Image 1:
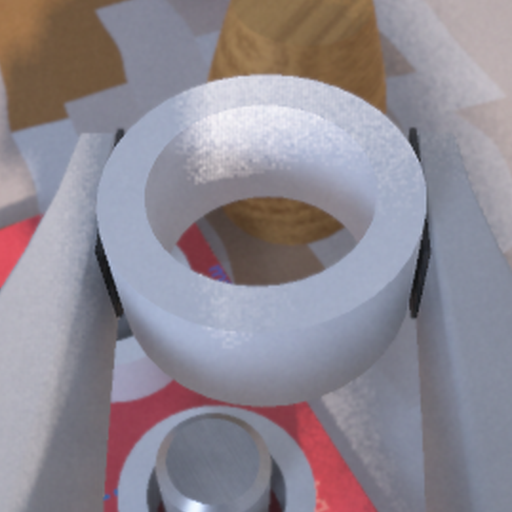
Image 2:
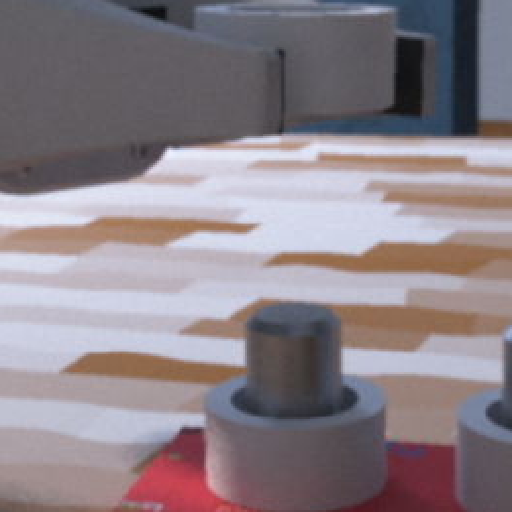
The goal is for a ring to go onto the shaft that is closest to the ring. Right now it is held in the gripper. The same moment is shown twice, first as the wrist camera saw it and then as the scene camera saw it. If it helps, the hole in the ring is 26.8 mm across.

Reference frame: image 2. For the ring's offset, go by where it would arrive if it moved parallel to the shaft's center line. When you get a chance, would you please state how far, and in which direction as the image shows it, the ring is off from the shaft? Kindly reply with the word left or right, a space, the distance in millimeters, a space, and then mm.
right 1 mm
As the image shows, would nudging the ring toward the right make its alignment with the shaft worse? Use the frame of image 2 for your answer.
Yes
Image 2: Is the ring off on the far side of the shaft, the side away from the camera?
No
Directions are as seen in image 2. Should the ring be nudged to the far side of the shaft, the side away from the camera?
Yes
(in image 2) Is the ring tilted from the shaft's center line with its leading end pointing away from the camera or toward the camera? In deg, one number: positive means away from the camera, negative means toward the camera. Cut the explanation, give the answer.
-2.1
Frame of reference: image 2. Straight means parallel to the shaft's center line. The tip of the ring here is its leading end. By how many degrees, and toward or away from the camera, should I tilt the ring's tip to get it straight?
2.1 degrees, away from the camera.
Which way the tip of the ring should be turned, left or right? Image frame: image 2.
It should be turned to the right.
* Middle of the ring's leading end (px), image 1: (265, 275)
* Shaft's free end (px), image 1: (212, 460)
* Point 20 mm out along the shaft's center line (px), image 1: (207, 413)
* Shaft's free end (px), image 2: (292, 313)
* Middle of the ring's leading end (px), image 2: (293, 104)
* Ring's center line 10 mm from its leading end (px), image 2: (294, 51)
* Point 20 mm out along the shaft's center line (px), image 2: (290, 218)
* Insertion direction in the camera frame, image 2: [0.04, 0.97, 0.25]
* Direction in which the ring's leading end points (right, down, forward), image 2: [0.00, 0.98, 0.22]
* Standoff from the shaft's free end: 45 mm
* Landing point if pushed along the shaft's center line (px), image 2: (298, 329)
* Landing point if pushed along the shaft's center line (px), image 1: (260, 415)
